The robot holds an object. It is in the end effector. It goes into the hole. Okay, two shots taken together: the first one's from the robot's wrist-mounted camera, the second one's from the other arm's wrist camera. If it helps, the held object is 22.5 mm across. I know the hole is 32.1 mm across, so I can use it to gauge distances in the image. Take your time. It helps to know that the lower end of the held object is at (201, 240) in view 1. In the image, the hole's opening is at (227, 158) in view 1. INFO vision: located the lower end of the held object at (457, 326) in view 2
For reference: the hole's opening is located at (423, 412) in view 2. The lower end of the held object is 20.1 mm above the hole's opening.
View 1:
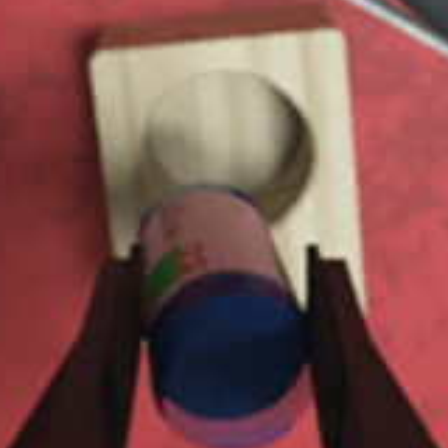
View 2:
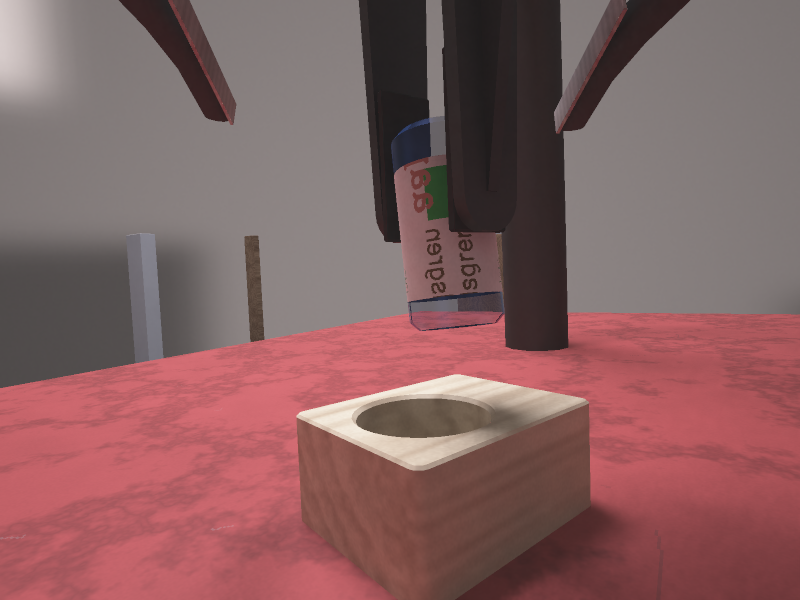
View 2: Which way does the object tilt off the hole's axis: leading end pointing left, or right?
right
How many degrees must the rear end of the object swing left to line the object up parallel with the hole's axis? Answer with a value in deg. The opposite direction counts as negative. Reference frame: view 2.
-4
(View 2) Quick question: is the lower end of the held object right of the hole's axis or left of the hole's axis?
right
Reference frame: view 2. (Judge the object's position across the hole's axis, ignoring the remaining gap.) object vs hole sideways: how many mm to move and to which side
9 mm, left
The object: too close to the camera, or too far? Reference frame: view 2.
Too far
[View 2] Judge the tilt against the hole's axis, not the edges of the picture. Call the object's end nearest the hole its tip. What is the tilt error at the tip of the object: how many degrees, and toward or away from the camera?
6° toward the camera
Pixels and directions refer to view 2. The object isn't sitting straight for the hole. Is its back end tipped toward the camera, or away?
Away
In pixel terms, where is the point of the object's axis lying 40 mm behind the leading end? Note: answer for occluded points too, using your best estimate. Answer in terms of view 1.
(231, 354)
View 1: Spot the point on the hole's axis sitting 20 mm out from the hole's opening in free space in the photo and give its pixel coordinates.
(227, 195)
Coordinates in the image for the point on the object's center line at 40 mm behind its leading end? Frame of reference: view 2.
(439, 162)
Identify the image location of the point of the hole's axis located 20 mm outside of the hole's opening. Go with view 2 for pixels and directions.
(419, 329)
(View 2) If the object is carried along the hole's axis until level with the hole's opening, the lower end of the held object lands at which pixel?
(460, 409)
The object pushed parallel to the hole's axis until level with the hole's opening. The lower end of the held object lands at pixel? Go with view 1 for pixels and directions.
(203, 199)
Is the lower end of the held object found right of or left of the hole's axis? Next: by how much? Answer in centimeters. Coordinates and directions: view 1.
left, 0.4 cm
